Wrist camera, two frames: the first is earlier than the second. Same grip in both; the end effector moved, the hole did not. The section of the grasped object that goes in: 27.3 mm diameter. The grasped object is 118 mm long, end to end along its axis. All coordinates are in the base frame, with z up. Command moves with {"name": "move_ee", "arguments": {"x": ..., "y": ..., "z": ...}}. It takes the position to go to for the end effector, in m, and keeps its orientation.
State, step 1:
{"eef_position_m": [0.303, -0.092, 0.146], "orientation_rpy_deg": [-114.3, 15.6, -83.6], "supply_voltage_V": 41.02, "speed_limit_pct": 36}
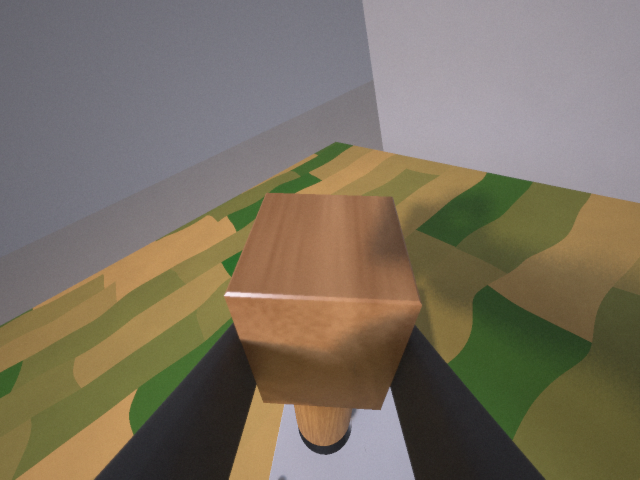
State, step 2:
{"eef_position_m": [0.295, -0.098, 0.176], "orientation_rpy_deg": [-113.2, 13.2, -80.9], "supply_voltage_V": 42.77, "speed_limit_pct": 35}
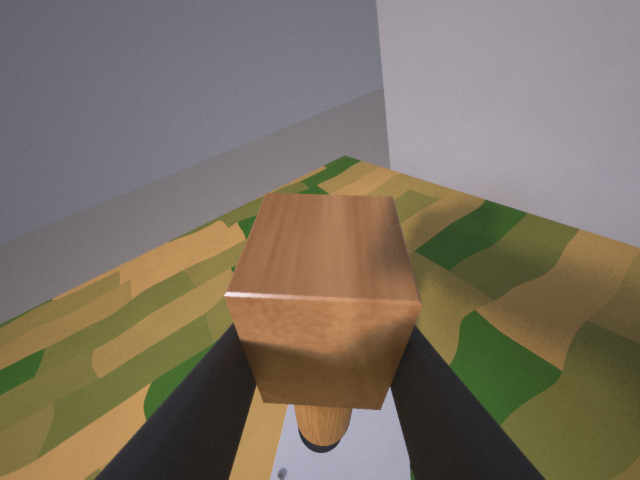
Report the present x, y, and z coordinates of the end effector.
[0.295, -0.098, 0.176]
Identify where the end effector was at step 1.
[0.303, -0.092, 0.146]
